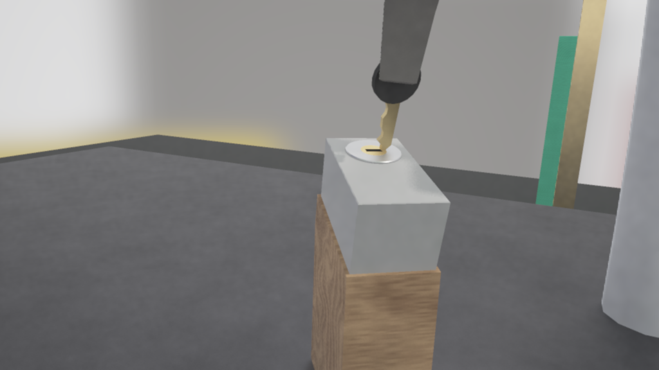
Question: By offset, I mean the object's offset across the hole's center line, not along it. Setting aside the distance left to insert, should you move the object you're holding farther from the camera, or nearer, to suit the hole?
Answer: Nearer
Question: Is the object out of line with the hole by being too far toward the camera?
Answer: No
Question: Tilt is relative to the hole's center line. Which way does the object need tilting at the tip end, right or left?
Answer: Right
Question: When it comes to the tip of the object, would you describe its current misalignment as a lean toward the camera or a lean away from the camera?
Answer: Away
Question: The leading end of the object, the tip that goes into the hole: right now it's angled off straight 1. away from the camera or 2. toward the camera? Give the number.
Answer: 1
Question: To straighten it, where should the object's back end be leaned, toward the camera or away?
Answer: It should be leaned away from the camera.
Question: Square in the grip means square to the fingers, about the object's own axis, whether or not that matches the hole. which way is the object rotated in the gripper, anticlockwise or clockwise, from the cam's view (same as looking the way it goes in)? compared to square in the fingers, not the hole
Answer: anticlockwise
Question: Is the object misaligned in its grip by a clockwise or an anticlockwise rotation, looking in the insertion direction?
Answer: Anticlockwise
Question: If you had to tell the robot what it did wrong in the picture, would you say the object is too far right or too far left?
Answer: I'd say it's too far right.
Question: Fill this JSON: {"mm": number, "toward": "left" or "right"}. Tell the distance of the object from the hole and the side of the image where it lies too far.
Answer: {"mm": 5, "toward": "right"}
